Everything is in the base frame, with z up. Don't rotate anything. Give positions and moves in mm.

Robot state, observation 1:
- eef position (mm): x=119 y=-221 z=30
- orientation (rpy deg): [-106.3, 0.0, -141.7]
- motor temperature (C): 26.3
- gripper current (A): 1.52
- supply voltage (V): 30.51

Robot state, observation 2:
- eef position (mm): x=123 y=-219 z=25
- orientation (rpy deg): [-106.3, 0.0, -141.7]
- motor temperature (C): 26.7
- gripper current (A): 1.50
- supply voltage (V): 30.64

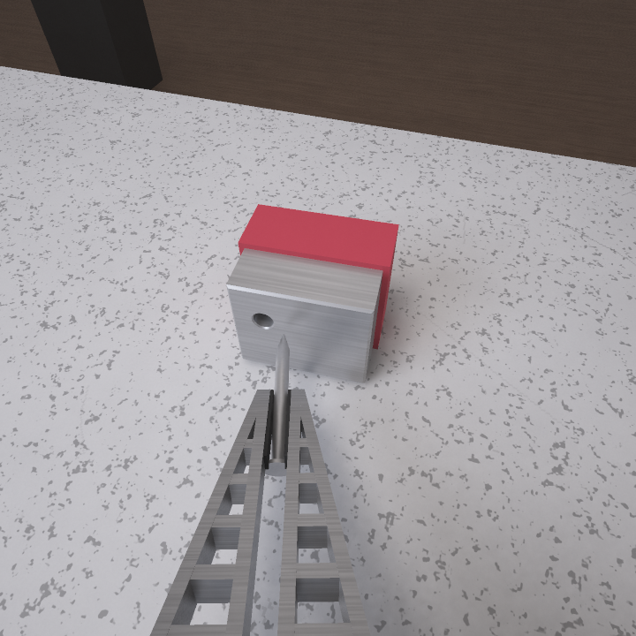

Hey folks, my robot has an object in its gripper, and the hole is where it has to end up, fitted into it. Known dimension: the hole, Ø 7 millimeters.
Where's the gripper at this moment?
x=123 y=-219 z=25
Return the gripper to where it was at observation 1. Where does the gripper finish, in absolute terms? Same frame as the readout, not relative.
x=119 y=-221 z=30
